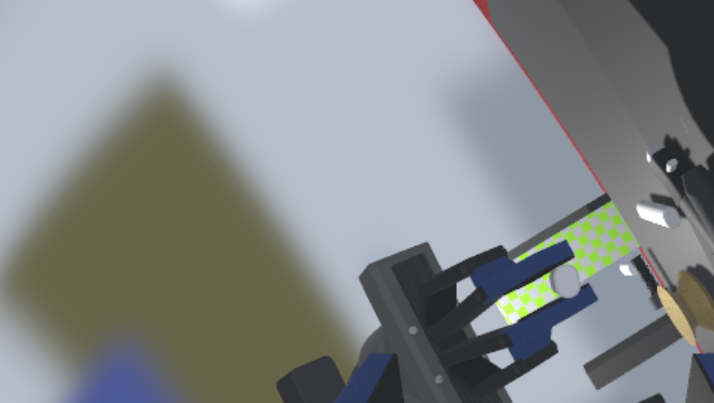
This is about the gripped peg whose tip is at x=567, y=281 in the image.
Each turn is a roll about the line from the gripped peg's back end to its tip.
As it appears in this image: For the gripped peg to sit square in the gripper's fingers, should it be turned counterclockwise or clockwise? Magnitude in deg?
counterclockwise, 17.1 deg

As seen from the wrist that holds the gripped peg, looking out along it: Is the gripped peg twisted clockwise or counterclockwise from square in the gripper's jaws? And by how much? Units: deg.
counterclockwise, 17.1 deg

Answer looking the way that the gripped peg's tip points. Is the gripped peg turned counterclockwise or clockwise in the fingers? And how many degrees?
counterclockwise, 17.1 deg
